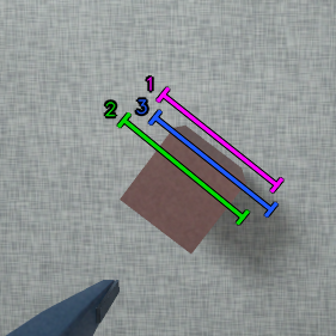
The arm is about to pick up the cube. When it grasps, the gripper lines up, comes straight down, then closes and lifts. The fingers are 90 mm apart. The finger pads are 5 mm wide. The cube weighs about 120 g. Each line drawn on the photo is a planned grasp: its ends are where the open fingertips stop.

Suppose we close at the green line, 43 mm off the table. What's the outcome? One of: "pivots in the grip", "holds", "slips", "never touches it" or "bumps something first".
holds
